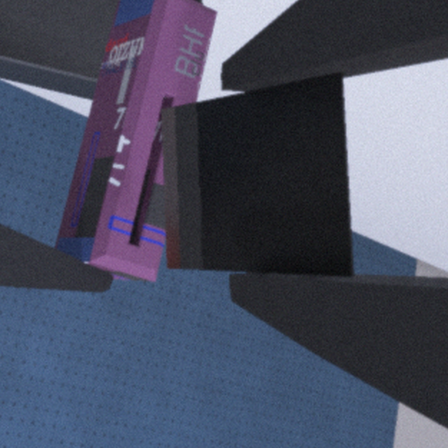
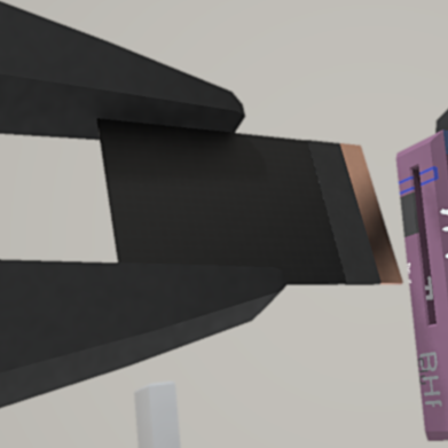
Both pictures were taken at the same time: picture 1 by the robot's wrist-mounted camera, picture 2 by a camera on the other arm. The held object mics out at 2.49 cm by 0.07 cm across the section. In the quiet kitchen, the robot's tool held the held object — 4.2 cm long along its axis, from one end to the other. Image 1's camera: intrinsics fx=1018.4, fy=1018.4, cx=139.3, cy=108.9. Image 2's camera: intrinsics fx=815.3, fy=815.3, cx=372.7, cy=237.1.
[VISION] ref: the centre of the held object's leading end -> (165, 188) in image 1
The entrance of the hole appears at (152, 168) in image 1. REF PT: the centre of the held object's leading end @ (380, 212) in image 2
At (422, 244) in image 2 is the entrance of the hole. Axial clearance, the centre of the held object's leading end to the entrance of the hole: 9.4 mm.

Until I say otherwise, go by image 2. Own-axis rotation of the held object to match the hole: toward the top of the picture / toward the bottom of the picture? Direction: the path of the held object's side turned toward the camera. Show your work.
Across its tip, its midline runs from (360, 148) to (401, 281)
Matched to the hole, that would run from (372, 138) to (388, 288)
So it's rolled about 18° toward the top of the picture
=> down
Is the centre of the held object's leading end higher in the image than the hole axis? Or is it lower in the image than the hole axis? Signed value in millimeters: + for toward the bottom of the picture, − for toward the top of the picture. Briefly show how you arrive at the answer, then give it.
Tip at (380, 212), hole at (422, 244)
Gap along the axis ≈ 9.4 mm
Pushed straight in, it lands at (427, 214)
Its miss has a component of 30.1 px toward the top of the picture
Scale that way ≈ 6.13 px/mm
Offset = 30.1 / 6.13 = 4.9 mm
=> -4.9
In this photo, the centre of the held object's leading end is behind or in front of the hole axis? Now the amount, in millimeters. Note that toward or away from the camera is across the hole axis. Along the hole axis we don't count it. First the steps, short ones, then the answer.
Image 2: tip at (380, 212), hole at (422, 244)
Image 1: tip at (165, 188), hole at (152, 168)
Let g be the gap along the axis, d the offset away from image 2's camera, and s the offset downward in image 2
s ≈ -4.9 mm
In image 2 it looks 6.7 mm out along the axis: 0.79 g + 0.62 d + 0.01 s = 6.7
In image 1 it looks 3.3 mm across the axis (down is positive): 0.6 d - 0.8 s = 3.3
Solving: g = 9.4 mm, d = -1.0 mm
=> 1.0 mm in front
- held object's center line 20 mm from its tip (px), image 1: (240, 182)
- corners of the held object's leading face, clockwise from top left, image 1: (161, 111), (164, 111), (170, 265), (166, 265)
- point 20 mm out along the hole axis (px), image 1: (221, 160)
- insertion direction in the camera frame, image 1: [-0.50, 0.11, 0.86]
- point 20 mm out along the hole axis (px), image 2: (317, 242)
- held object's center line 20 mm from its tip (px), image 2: (265, 206)
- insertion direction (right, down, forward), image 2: [0.82, 0.02, 0.57]
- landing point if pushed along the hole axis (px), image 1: (135, 190)
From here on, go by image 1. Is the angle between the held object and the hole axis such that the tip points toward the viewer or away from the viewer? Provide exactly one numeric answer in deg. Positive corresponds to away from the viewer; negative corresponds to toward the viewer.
0
